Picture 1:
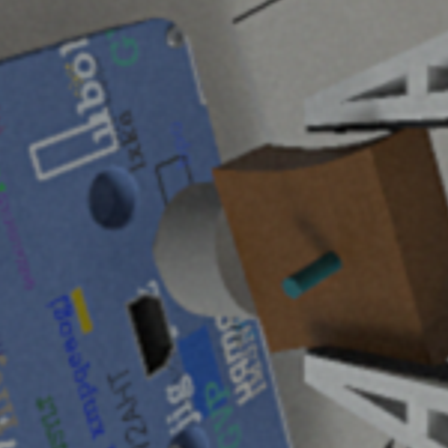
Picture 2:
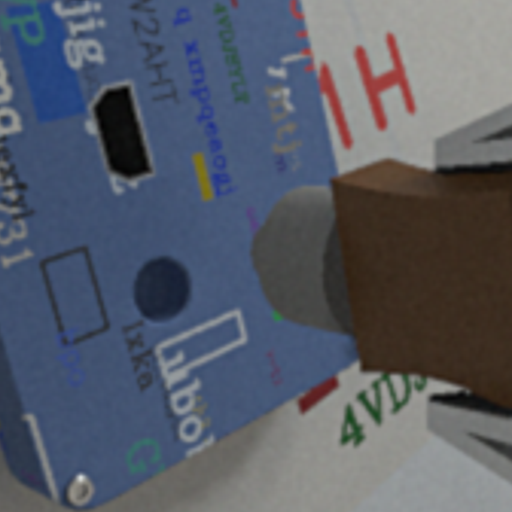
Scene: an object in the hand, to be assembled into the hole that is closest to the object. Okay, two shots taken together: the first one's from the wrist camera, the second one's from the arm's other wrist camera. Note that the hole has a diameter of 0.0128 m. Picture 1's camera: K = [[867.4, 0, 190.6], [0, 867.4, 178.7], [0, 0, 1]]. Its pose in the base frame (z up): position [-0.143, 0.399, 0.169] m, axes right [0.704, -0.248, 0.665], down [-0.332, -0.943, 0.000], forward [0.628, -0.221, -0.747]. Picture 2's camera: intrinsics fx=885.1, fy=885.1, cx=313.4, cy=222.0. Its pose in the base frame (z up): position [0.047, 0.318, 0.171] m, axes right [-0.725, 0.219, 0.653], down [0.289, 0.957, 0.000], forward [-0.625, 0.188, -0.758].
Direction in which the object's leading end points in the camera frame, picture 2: [-0.68, -0.08, 0.73]
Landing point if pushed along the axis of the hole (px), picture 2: [190, 246]
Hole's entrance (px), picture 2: [162, 291]
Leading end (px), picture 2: [275, 250]
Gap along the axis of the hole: 28.1 mm
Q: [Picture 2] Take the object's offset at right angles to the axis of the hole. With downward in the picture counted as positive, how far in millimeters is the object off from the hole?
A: -9.3 mm
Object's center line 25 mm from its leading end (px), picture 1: [271, 247]
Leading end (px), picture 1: [177, 249]
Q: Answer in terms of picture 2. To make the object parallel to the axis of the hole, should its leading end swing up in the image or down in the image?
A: Down
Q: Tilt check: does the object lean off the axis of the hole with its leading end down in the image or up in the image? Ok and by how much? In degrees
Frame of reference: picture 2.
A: 4° up
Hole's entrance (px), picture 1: [114, 198]
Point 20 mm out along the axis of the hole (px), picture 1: [174, 200]
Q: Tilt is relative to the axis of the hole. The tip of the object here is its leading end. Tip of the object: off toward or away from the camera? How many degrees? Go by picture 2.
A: Toward, 3°
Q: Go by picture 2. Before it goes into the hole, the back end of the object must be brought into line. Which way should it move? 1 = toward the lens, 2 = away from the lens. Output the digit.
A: 1
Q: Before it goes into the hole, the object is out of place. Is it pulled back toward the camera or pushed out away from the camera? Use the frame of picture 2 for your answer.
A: Pushed out
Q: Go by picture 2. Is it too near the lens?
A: No
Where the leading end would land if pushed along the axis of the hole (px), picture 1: [91, 241]
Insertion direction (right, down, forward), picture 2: [-0.65, 0.00, 0.76]
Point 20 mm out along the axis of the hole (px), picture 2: [220, 297]
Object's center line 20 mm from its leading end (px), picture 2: [355, 262]
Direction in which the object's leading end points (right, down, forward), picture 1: [-0.63, 0.08, 0.77]
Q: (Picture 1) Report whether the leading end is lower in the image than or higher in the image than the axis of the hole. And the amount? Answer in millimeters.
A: 9.5 mm lower
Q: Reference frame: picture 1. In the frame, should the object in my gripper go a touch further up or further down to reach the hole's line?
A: up
